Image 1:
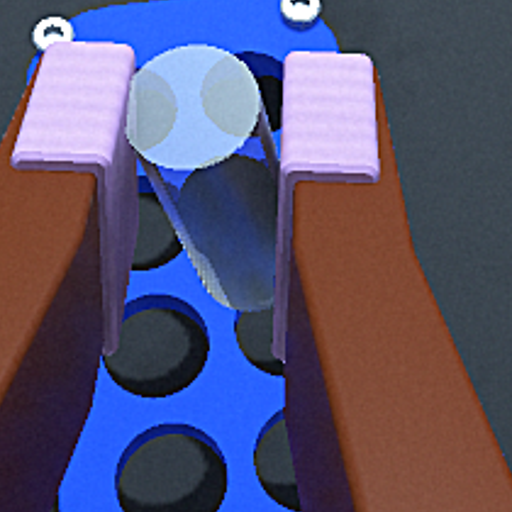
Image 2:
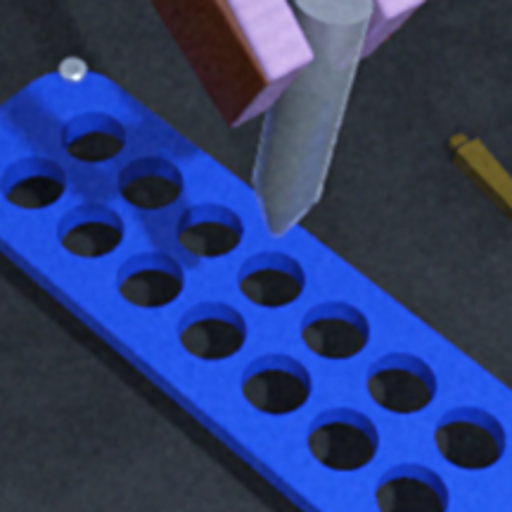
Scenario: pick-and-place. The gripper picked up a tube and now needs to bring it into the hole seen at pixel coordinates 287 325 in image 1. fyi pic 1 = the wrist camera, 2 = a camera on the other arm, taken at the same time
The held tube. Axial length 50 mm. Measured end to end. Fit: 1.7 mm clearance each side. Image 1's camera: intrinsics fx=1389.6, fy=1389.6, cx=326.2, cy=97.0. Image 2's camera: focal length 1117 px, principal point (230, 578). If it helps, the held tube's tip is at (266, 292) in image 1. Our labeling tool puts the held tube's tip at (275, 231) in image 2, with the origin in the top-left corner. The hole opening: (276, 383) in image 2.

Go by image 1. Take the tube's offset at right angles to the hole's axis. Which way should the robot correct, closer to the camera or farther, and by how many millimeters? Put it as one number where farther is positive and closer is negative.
+9.3 mm

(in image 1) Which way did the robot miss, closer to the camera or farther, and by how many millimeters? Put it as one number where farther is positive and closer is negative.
-9.3 mm

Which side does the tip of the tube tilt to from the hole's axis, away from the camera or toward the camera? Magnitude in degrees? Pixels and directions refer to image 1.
Away, 1 deg

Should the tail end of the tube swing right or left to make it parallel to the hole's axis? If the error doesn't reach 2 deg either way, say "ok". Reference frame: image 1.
Right

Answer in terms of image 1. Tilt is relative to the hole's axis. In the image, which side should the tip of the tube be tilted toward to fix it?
Left

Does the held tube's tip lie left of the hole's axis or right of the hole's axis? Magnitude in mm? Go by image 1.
Left, 3.2 mm

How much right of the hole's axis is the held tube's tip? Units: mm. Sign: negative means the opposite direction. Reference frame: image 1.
-3.2
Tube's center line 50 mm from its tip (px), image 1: (190, 106)
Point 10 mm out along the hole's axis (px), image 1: (289, 303)
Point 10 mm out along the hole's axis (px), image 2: (279, 359)
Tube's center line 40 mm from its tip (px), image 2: (319, 53)
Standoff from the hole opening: 39.7 mm
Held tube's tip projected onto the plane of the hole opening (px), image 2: (264, 347)
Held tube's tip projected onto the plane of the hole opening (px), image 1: (262, 384)

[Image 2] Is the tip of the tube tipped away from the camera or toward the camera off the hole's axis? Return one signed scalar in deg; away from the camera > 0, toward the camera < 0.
-6

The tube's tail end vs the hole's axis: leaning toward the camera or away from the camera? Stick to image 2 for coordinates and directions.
Away
